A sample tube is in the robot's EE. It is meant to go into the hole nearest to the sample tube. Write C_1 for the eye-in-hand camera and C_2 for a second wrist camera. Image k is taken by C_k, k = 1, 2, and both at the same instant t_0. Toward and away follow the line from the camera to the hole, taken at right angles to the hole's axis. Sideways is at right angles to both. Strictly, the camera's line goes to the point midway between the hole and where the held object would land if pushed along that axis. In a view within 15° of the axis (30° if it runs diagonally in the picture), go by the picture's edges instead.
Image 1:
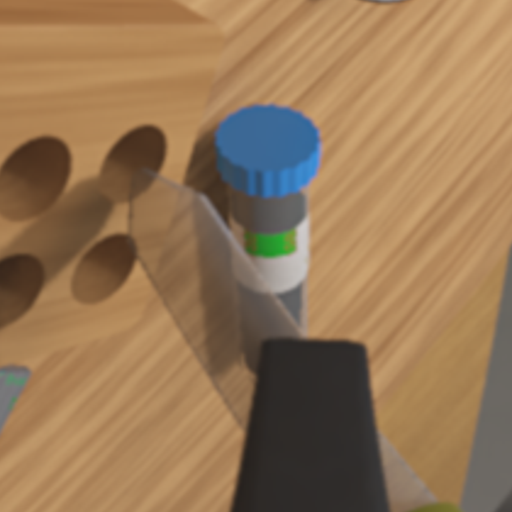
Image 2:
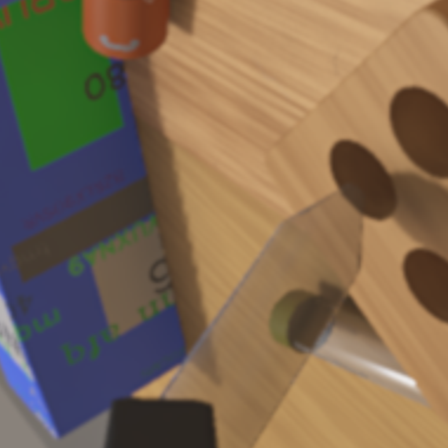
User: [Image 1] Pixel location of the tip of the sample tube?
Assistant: x=140, y=177
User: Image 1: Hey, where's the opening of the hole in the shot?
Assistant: x=133, y=164
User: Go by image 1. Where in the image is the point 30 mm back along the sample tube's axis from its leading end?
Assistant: x=242, y=336
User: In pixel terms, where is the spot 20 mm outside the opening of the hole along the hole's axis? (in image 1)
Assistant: x=244, y=243
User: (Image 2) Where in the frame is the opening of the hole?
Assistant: x=362, y=180
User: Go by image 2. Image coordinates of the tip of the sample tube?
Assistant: x=354, y=192
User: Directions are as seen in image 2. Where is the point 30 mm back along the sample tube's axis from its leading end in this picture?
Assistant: x=234, y=379
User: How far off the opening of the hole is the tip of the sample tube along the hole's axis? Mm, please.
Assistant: 2 mm
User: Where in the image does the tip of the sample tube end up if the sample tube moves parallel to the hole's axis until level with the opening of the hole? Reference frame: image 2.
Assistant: x=366, y=183
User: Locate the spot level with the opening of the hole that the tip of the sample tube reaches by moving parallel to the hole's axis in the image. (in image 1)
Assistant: x=129, y=168
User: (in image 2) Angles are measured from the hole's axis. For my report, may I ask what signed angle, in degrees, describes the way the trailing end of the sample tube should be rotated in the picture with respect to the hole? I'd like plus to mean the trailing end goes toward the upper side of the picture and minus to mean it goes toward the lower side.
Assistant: +20°
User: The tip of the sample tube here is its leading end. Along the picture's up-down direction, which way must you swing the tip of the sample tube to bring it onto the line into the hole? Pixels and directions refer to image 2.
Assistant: Downward
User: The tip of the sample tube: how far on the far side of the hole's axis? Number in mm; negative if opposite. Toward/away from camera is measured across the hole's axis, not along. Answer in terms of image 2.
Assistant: 0
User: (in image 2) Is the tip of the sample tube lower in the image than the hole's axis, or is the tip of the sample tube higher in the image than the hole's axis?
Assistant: Lower
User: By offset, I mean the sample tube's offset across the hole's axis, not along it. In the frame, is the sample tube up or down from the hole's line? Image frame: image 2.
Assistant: It's down from the line in the frame.
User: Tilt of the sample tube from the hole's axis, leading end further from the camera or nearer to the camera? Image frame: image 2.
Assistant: Further
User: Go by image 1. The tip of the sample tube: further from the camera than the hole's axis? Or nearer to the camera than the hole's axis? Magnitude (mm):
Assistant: 0 mm
